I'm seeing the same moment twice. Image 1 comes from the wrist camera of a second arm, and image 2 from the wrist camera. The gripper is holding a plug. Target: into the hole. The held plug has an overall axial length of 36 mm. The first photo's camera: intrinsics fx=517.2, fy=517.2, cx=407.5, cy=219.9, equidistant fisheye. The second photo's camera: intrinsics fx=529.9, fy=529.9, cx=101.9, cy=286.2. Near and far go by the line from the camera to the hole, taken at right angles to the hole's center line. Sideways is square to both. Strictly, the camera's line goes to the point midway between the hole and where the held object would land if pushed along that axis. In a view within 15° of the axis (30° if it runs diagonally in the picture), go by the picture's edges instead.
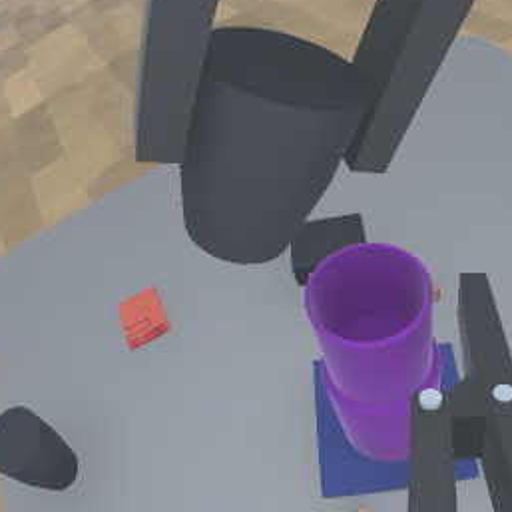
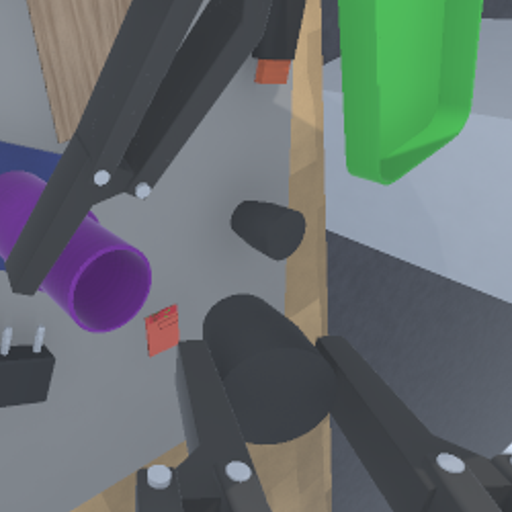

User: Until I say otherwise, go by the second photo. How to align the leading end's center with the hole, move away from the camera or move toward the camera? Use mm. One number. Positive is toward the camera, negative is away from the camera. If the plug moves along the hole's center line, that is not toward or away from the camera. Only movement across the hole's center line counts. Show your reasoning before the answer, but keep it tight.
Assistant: The second photo: leading end at (238, 325), hole at (112, 290)
The first photo: leading end at (238, 224), hole at (367, 290)
Let g be the gap along the axis, d the offset away from the second photo's camera, and s the offset downward in the second photo
s ≈ -15.6 mm
In the second photo it looks 37.9 mm out along the axis: 0.66 g + 0.75 d + 0.05 s = 37.9
In the first photo it looks -24.1 mm across the axis (right is positive): -0.88 d + 0.47 s = -24.1
Solving: g = 37.0 mm, d = 19.1 mm
So: 19.1
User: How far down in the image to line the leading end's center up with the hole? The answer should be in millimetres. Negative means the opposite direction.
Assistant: 15.6
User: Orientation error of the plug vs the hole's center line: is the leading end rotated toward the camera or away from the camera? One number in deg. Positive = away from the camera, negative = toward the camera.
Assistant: 21
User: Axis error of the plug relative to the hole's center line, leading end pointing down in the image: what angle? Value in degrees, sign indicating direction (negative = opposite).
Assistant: -18
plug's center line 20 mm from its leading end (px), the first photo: (259, 142)
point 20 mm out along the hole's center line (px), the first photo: (359, 241)
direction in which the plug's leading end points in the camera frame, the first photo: [-0.39, 0.75, 0.54]
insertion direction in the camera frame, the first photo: [0.04, 0.68, 0.73]
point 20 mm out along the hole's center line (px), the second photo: (144, 316)
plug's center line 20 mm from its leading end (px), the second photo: (257, 361)
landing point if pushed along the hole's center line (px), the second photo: (169, 278)
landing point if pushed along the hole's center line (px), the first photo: (278, 321)
